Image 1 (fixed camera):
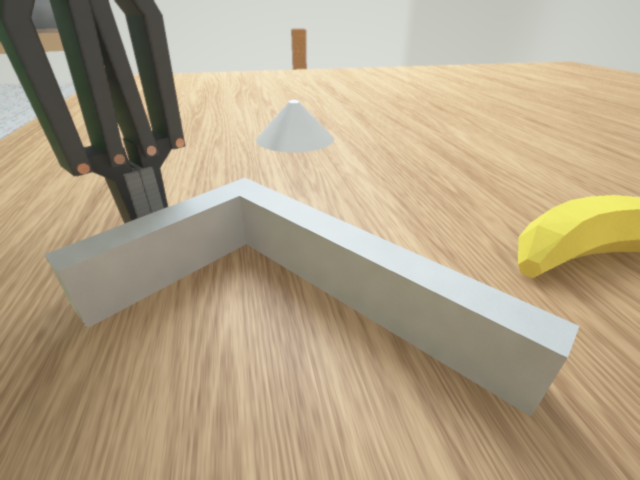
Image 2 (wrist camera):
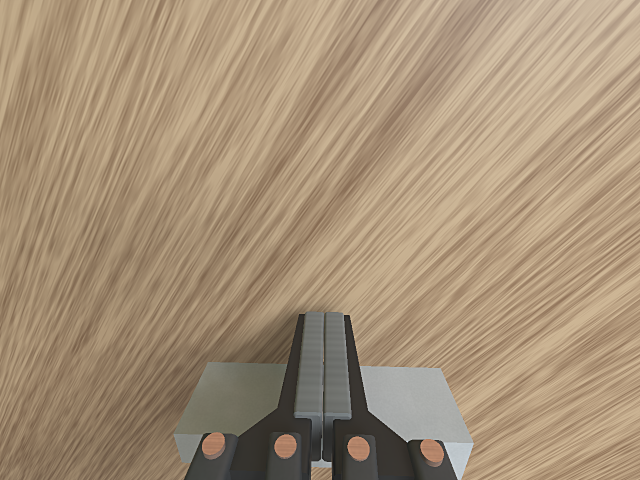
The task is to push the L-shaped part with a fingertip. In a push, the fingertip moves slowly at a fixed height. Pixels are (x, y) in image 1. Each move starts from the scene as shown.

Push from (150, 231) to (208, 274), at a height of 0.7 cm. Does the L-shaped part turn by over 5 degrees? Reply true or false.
true

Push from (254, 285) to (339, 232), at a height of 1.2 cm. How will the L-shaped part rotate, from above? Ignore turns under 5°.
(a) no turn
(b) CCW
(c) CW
a

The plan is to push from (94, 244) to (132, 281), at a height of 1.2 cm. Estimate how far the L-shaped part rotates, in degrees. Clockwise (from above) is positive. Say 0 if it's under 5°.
-9

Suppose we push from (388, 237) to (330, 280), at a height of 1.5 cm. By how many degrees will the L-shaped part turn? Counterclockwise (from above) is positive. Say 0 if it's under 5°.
-15

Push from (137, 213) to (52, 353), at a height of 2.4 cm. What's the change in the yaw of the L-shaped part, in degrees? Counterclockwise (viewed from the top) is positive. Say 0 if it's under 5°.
30

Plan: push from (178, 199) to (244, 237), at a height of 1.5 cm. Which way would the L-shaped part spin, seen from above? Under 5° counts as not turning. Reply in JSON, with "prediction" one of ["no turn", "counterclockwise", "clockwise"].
{"prediction": "no turn"}

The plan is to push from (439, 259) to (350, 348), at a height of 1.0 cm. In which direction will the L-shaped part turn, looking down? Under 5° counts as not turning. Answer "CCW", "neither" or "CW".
CW

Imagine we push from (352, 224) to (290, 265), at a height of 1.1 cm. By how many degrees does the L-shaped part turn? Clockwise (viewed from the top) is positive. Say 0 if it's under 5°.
0

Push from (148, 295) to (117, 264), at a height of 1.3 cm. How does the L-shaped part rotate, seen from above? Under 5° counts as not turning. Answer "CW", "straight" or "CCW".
CW

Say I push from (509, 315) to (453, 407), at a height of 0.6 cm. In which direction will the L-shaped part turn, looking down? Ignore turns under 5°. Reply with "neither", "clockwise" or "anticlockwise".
clockwise

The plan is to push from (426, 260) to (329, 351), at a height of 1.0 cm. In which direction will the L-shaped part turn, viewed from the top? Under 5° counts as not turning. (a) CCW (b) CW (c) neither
b
